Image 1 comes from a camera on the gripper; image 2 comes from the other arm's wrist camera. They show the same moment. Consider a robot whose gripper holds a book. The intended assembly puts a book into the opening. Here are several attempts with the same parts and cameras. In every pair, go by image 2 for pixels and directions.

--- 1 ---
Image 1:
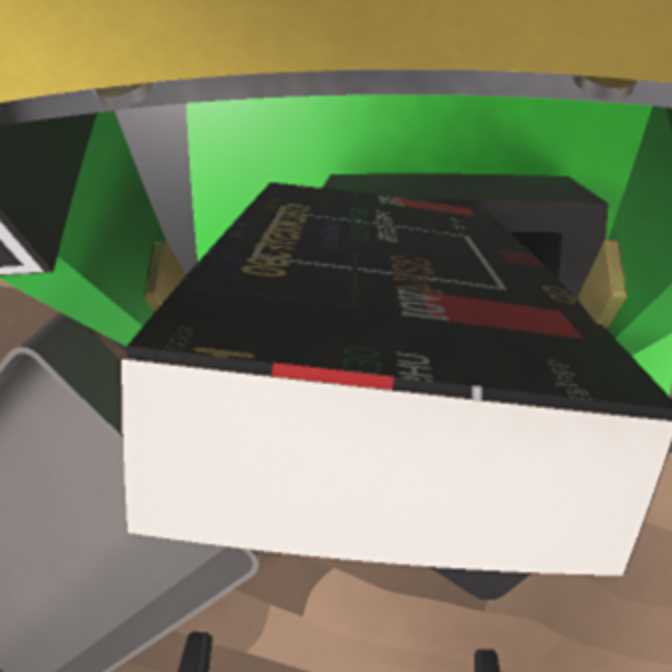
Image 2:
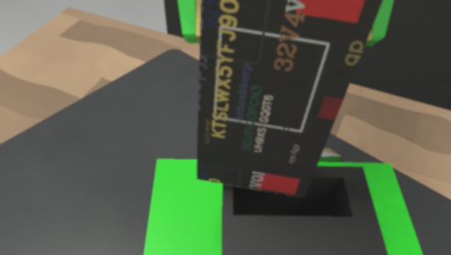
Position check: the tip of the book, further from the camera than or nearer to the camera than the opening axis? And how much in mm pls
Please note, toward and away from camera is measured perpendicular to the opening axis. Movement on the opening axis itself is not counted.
Further, 8.0 mm
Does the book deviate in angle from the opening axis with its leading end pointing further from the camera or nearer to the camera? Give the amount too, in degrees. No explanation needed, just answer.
Nearer, 2°
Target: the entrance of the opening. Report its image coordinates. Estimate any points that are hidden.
x=290, y=195
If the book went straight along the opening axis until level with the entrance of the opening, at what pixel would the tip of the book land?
x=251, y=177

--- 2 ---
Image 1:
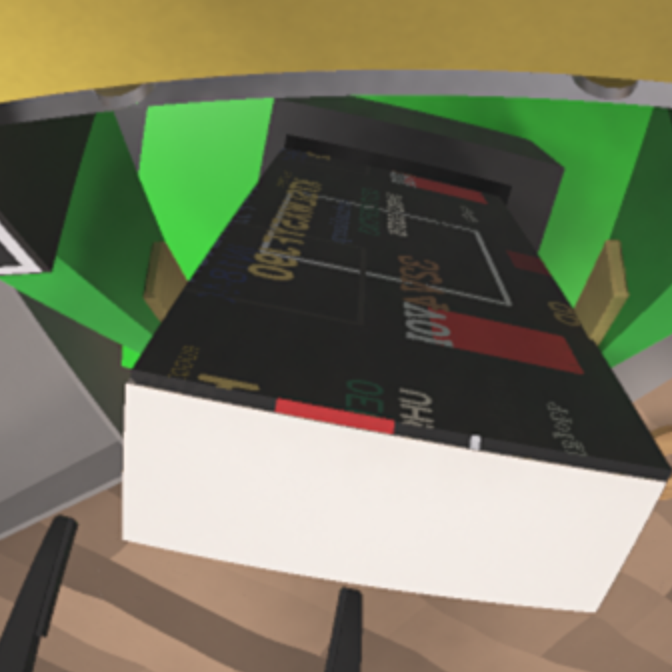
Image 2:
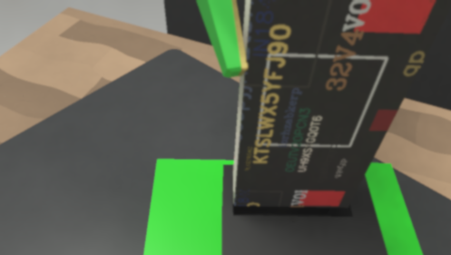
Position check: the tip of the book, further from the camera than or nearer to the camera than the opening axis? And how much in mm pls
Nearer, 1.2 mm
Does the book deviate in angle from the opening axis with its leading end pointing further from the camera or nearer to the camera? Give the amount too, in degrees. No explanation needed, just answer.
0°
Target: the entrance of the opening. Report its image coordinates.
x=290, y=195
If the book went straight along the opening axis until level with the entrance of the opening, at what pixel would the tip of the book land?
x=287, y=196

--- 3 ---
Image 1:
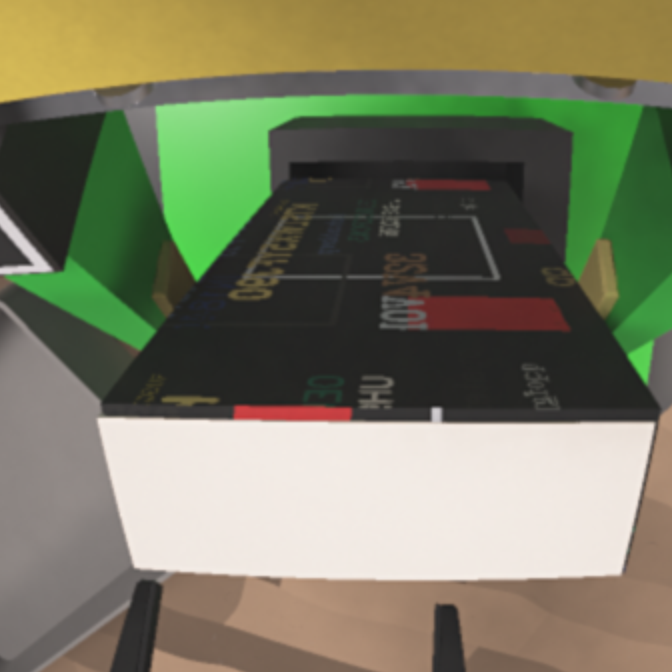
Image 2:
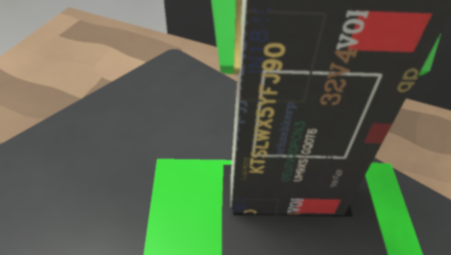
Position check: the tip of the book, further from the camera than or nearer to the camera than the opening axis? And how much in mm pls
Nearer, 3.3 mm
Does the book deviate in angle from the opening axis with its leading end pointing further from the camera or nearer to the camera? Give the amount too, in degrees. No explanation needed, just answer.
Further, 1°
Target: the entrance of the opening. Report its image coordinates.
x=290, y=195
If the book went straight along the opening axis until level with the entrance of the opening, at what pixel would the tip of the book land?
x=285, y=199
